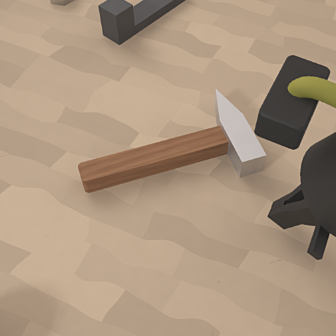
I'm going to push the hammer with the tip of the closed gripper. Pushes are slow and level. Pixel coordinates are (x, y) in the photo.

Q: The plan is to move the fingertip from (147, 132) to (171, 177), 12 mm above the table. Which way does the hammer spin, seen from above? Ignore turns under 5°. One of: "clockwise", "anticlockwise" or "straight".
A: anticlockwise

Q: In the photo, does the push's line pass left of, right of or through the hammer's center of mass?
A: Left of it

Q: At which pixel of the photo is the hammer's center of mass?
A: (229, 138)

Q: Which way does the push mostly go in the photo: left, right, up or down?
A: down
